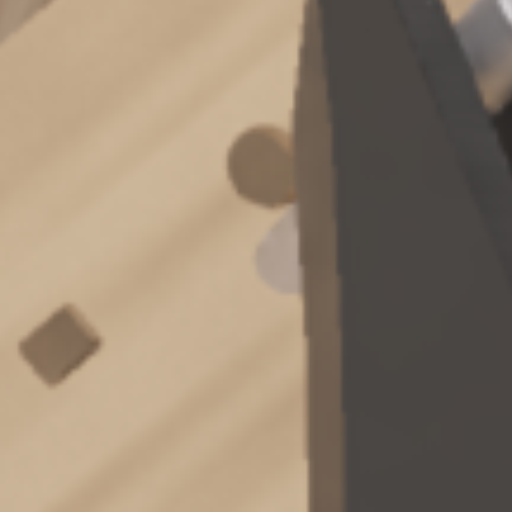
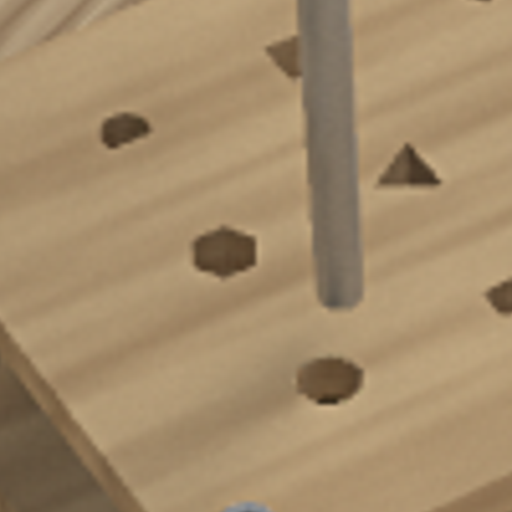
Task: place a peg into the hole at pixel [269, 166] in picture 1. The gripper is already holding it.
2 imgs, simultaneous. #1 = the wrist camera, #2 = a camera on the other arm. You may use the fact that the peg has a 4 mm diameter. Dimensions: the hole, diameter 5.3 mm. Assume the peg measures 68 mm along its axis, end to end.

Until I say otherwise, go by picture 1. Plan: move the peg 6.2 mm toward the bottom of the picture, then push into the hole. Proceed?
Not yet. That move goes the wrong way. Swing the peg's back end 8° toward the bottom of the picture, pivoting on its tip. Shift the peg 6.2 mm toward the top of the picture. Then slide it straight in.
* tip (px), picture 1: (286, 263)
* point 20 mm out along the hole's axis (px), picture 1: (336, 144)
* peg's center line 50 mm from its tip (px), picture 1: (457, 87)
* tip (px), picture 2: (340, 293)
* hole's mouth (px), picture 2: (329, 379)
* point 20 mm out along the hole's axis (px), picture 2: (318, 201)
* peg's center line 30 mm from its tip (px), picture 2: (326, 49)
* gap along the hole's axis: 3.7 mm
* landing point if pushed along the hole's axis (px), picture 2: (342, 324)
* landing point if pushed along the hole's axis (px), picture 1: (274, 264)

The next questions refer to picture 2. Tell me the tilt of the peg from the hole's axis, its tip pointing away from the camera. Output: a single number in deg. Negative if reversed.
8
